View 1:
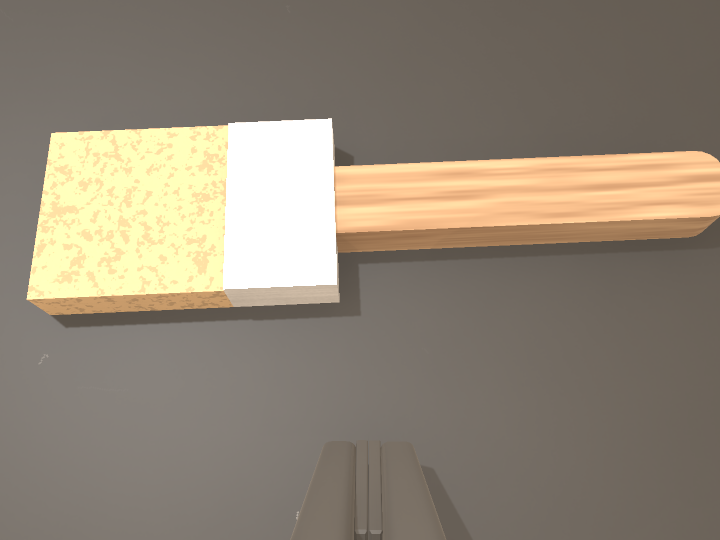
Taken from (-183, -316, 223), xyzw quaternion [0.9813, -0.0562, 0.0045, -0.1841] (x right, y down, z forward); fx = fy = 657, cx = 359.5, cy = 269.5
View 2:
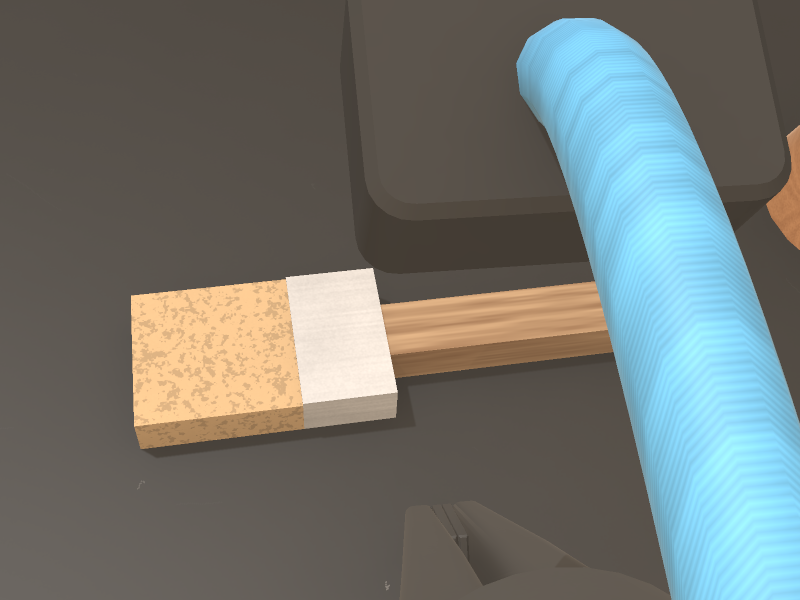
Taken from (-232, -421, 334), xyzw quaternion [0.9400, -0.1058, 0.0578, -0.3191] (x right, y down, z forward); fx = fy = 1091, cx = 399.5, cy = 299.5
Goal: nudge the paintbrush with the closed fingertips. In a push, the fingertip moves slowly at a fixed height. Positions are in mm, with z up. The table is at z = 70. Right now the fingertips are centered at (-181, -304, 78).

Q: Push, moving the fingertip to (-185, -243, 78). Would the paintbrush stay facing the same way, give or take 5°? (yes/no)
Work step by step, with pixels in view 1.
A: The push goes from (368, 461) to (324, 209).
In view 1, it goes mostly up.
The center of mass is at (323, 210). Projected to the push's height, it's at (322, 206).
The push's line passes through the center of mass.
Pushing up, through the center of mass, slides it with almost no turn.
Answer: yes
